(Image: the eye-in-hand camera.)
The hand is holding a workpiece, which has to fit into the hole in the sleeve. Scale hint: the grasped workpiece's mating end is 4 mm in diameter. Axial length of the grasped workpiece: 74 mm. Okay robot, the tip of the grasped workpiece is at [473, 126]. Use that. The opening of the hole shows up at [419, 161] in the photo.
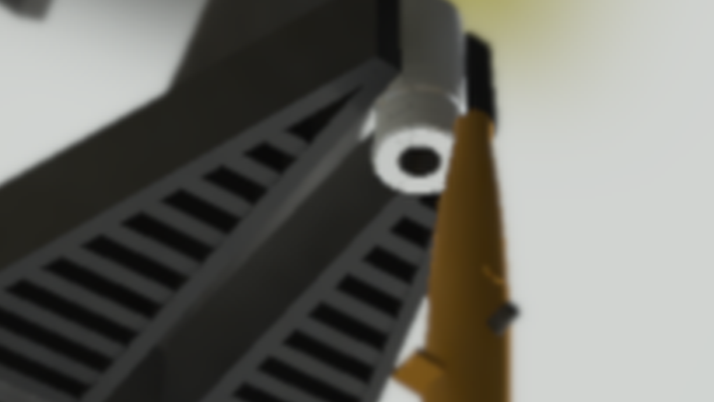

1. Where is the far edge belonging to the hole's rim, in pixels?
[419, 177]
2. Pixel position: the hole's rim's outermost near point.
[419, 145]
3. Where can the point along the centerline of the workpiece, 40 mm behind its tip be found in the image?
[467, 376]
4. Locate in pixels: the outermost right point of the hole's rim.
[441, 161]
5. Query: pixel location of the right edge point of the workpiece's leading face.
[492, 126]
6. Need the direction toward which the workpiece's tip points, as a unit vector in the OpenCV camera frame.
[0.02, -0.44, 0.90]
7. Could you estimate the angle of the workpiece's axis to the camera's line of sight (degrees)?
31°
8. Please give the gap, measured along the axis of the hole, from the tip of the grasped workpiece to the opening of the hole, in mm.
1.5 mm
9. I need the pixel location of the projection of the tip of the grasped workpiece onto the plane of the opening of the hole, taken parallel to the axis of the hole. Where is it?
[473, 116]
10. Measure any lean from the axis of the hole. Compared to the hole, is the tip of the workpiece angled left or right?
Right.
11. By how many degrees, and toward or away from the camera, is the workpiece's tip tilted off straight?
11 degrees, away from the camera.
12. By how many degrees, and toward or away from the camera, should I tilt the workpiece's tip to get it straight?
11 degrees, toward the camera.
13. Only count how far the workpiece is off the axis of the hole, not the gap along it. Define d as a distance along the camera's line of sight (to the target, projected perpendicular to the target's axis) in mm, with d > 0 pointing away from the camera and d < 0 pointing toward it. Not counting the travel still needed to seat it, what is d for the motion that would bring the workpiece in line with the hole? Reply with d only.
6.3
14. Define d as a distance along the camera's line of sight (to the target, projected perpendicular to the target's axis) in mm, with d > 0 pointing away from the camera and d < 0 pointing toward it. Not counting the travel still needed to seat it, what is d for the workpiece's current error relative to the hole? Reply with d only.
-6.3
